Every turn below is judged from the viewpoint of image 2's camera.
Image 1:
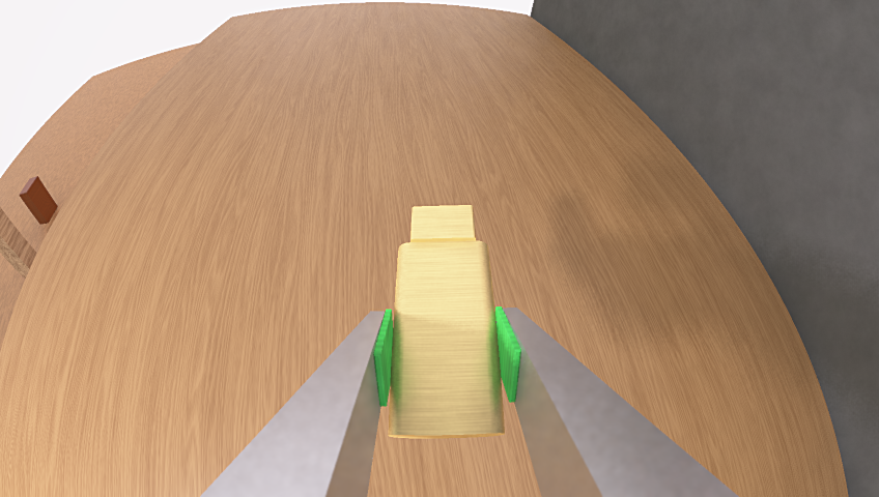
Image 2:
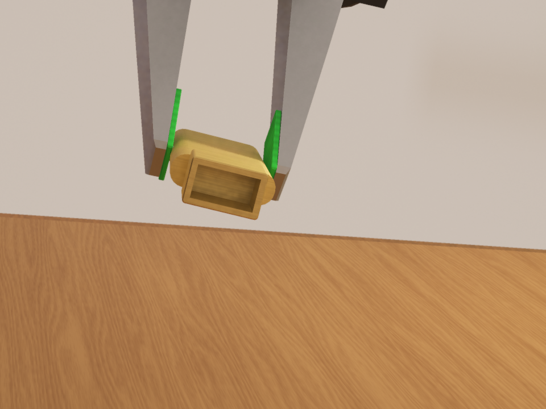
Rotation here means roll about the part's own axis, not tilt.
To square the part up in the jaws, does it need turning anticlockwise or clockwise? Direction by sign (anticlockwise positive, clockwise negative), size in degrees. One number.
2
